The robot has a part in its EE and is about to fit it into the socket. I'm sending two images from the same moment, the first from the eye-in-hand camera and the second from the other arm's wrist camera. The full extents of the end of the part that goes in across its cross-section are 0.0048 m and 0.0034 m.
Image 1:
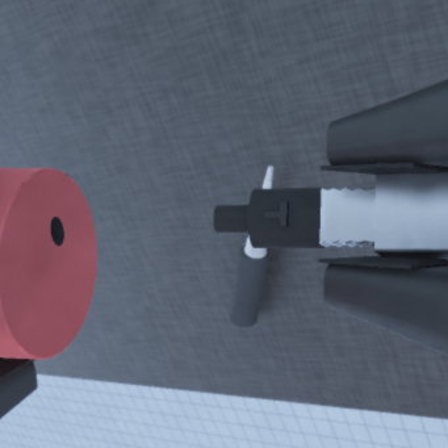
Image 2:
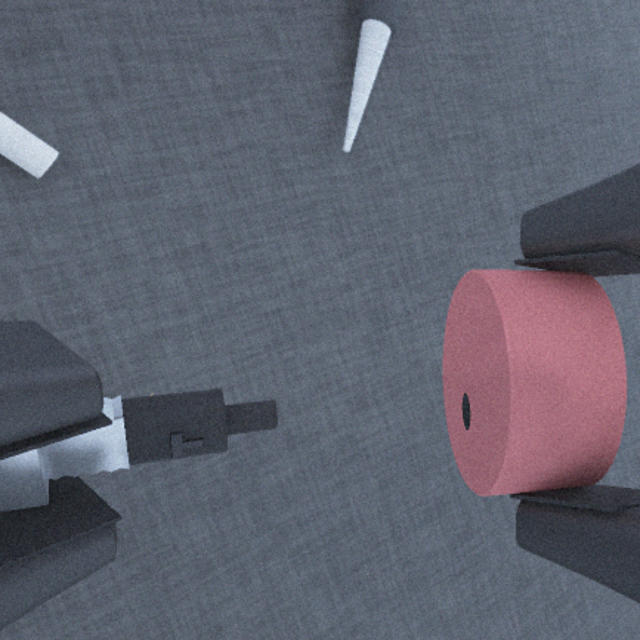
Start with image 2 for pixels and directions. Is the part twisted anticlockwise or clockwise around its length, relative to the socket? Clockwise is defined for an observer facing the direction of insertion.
clockwise
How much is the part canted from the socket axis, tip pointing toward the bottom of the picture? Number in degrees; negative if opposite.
-4
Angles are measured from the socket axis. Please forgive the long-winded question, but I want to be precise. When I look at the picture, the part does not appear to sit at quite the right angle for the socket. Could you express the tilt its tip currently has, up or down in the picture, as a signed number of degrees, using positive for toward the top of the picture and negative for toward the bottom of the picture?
+4°
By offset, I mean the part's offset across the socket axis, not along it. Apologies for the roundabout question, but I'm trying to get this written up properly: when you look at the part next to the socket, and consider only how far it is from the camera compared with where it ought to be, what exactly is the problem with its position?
It's too far from the camera
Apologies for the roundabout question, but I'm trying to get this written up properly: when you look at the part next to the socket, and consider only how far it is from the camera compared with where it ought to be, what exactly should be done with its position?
Move it closer to the camera
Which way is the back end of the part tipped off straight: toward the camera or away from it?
The back end is tipped toward the camera.
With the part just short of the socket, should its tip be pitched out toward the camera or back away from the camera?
Out toward the camera
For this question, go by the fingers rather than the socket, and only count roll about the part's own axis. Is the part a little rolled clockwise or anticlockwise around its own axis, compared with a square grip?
clockwise
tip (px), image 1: x=217, y=218
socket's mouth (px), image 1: x=57, y=231
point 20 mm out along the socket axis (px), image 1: x=170, y=234
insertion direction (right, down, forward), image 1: [-0.99, -0.02, 0.15]
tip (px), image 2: x=275, y=414
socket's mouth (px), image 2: x=466, y=411
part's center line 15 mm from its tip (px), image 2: x=158, y=428
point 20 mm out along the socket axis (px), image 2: x=324, y=419
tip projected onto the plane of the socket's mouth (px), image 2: x=453, y=404
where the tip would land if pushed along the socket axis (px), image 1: x=76, y=215
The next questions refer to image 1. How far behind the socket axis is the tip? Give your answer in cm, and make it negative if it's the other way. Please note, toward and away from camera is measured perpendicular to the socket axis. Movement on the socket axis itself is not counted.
0.6
